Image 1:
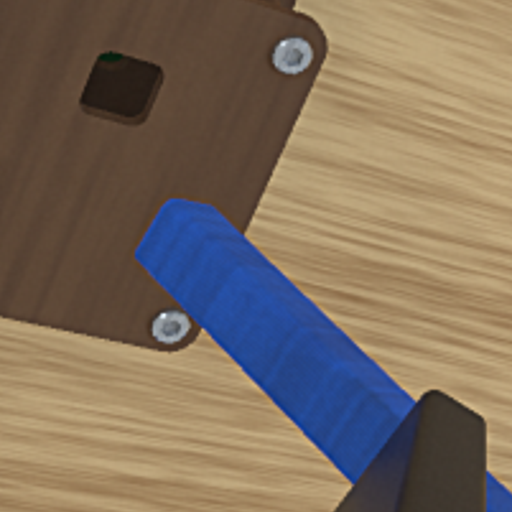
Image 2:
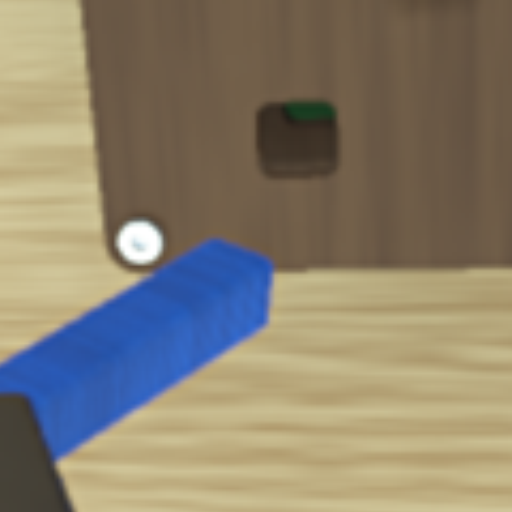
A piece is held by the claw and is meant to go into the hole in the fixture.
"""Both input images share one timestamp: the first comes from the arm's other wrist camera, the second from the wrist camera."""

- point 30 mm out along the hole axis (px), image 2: (256, 230)
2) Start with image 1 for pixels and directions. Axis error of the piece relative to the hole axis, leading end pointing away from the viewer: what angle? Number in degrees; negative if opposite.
-17
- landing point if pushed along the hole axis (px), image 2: (297, 146)
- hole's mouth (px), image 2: (297, 140)
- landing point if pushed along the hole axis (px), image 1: (124, 84)
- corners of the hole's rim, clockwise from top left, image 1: (100, 47), (169, 68), (142, 129), (74, 111)
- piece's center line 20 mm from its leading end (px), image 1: (271, 329)
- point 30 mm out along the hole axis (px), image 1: (155, 187)
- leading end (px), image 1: (175, 233)
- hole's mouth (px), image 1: (122, 89)
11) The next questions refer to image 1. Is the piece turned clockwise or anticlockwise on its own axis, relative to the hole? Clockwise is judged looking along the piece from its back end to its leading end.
clockwise
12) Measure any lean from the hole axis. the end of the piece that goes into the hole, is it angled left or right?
left
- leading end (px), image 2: (236, 283)
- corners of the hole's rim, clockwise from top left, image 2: (254, 103), (337, 98), (339, 177), (258, 179)
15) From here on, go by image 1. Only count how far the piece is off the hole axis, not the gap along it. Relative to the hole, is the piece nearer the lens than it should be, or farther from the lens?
Nearer
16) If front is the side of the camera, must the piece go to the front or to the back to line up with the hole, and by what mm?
To the back, 1 mm.
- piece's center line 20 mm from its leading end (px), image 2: (123, 353)
